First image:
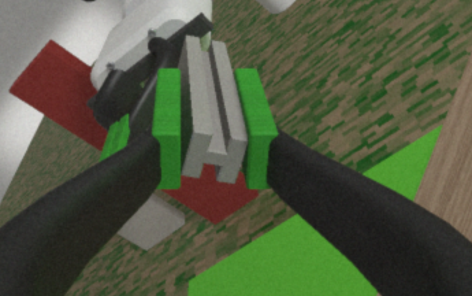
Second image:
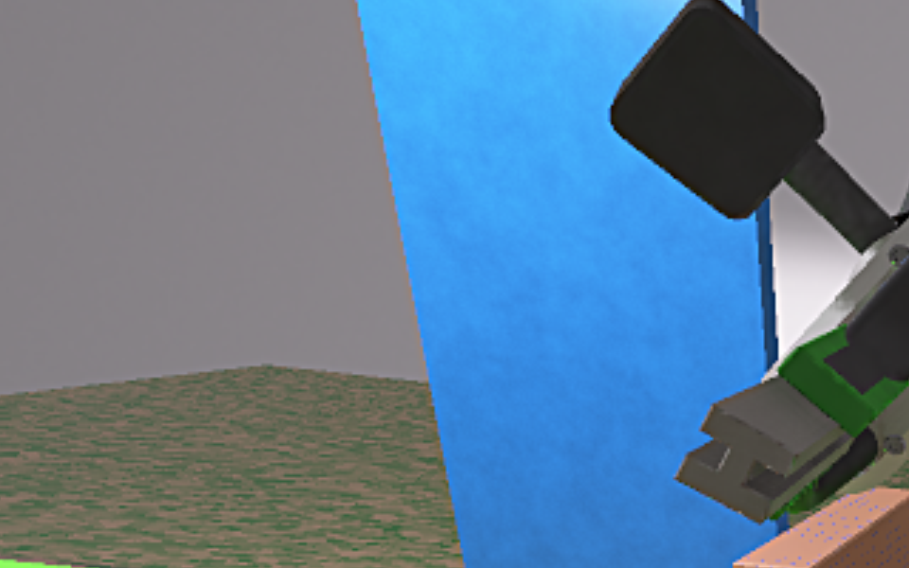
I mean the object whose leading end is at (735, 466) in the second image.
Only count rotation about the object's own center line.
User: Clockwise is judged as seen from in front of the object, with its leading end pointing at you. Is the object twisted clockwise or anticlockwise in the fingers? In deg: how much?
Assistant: 13° anticlockwise

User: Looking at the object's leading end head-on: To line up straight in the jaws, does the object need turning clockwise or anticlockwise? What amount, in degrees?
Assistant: 13° clockwise

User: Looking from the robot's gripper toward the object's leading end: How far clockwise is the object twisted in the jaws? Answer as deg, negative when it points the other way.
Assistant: 13

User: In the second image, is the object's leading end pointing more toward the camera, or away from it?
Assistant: Toward

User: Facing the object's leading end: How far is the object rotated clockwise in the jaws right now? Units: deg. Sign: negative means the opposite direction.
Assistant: -13
